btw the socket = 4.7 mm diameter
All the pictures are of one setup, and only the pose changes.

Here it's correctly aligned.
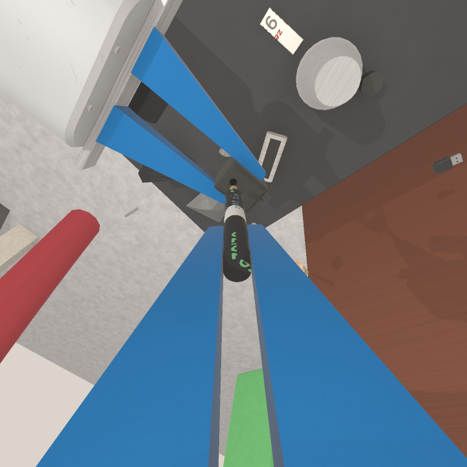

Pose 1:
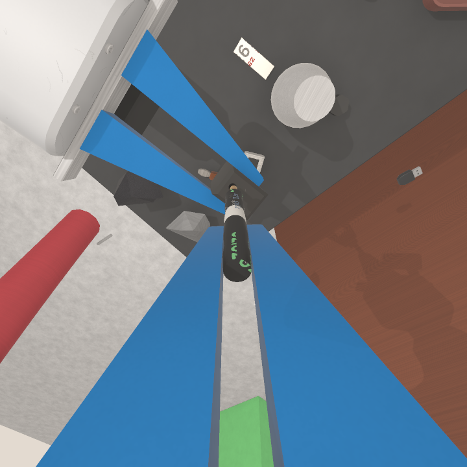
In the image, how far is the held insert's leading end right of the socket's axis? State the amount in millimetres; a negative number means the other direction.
-0.1

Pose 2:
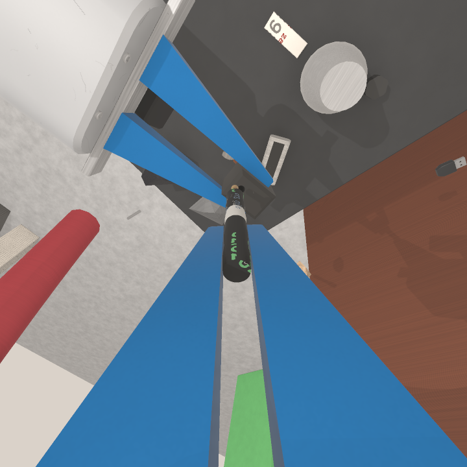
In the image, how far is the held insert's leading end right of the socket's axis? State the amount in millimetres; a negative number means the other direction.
-3.7

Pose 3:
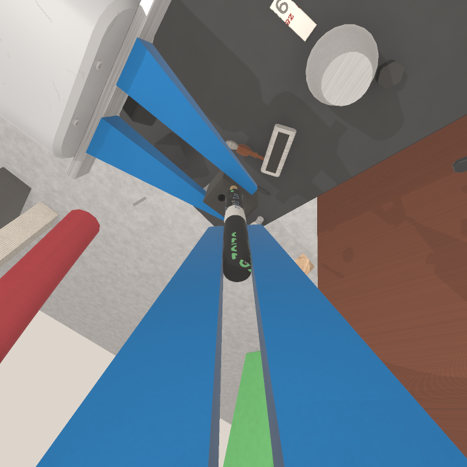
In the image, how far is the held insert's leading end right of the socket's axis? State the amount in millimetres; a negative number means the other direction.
6.1

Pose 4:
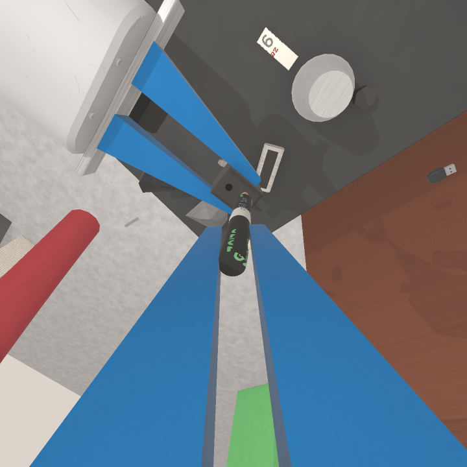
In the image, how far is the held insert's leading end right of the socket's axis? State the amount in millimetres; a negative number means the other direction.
9.7

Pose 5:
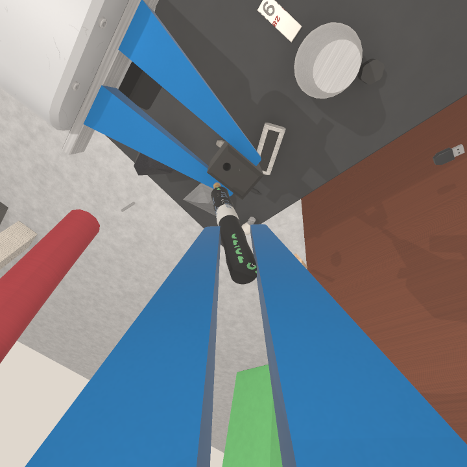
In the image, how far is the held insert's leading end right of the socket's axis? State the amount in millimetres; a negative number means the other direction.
-4.9

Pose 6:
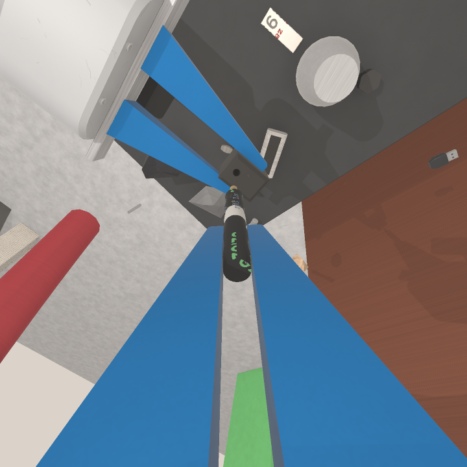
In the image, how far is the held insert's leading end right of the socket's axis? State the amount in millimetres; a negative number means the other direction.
-2.5

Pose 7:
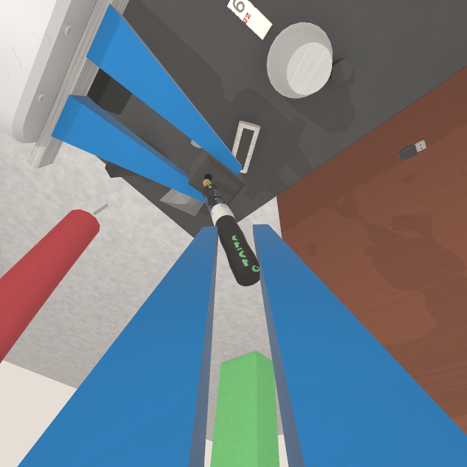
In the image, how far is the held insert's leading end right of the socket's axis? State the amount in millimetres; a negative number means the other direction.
-1.3
